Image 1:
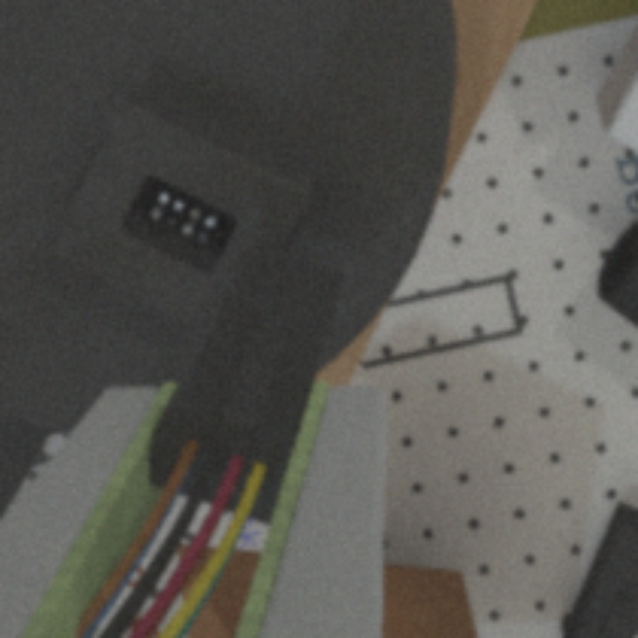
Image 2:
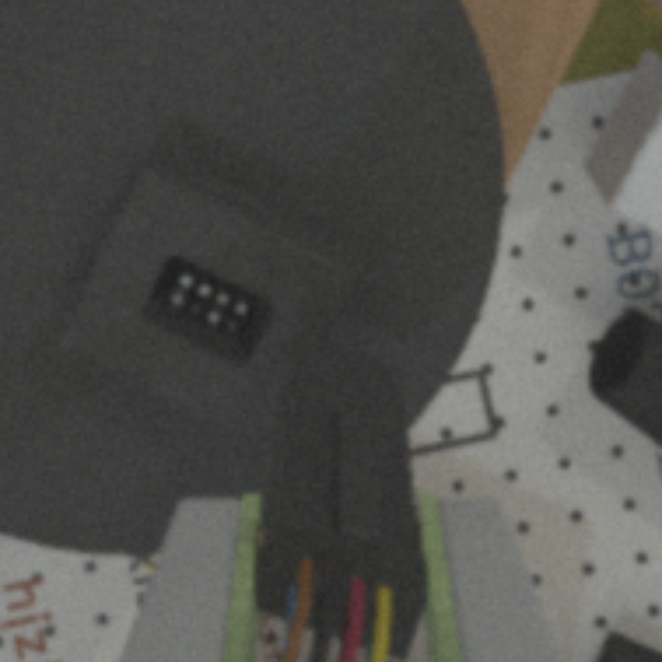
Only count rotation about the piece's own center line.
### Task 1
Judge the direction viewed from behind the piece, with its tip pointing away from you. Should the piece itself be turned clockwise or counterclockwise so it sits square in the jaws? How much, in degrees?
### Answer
Counterclockwise, 20.1 degrees
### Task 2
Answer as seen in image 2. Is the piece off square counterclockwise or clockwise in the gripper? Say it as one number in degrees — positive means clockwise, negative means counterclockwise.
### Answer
20.1
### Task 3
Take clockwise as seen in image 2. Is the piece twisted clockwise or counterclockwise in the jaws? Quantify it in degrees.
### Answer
Clockwise, 20.1 degrees
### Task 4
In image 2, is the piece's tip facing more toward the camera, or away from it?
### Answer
Away
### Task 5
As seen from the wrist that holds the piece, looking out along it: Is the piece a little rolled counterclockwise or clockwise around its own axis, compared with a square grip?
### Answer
Clockwise
